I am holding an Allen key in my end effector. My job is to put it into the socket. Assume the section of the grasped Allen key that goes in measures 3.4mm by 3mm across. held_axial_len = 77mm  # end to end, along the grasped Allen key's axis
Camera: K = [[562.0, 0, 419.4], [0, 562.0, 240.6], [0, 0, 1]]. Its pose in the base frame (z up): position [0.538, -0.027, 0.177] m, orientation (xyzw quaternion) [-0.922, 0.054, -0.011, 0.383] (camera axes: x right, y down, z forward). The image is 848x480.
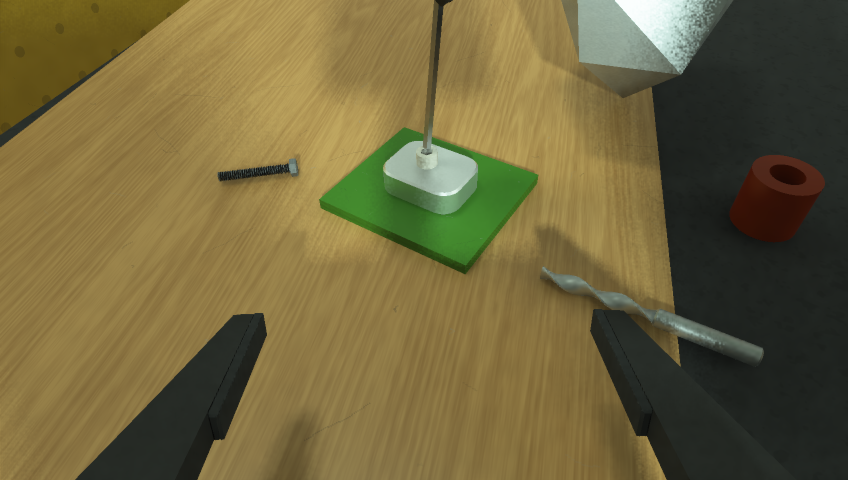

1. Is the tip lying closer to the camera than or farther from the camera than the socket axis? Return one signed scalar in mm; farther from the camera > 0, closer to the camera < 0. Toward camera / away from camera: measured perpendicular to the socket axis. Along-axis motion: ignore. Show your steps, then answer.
Tip at [426, 147], socket at [426, 151]
Gap along the axis ≈ 1.2 mm
Pushed straight in, it lands at [426, 149]
Its miss has a component of 1.7 px farther from the camera
Scale that way ≈ 1.64 px/mm
Offset = 1.7 / 1.64 = 1.0 mm
Final answer: 1.0
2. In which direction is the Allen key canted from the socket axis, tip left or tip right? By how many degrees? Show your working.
Tip at [426, 147]
30 mm back along its center line: [433, 68]
If it were straight, that would be at [425, 70]
The difference has a component of 7.8 px right
At about 3.1 px/mm, that's 7.8 / 3.1 = 2.5 mm
Its rear end leans asin(2.5 / 30) = 5° that way, so its tip points left
Final answer: 5° left
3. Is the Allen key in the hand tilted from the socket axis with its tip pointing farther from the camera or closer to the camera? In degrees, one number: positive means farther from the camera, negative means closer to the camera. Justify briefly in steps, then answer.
If it were straight, the Allen key would be seen about 55° from end-on
It's seen about 57° from end-on
Its rear end leans 57 - 55 = 2° farther from the camera, so its tip points closer to the camera
Final answer: -2
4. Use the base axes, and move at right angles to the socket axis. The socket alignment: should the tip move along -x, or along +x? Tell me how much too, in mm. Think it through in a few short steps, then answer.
Move right ≈ 0.0 mm, along [0.99, -0.11, 0.00]
Move farther from the camera ≈ -1.1 mm, along [0.11, 0.99, 0.00]
x: 0.0 × 0.99 + -1.1 × 0.11 = -0.1 mm
Final answer: 0.1 mm -x
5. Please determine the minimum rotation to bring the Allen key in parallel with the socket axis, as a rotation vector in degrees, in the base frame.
[2, -5, 0]
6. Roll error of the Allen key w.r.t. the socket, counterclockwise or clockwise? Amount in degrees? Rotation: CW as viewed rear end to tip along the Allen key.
Unclear from this view: probably between 29° clockwise and 13° counterclockwise. I'd look again from closer, or from another side.
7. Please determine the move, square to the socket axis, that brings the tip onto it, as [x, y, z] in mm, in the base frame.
[-0.1, -1.0, 0.0]
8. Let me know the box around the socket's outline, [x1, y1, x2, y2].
[421, 148, 432, 154]
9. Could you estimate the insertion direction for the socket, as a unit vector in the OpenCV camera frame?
[0.02, 0.71, 0.71]
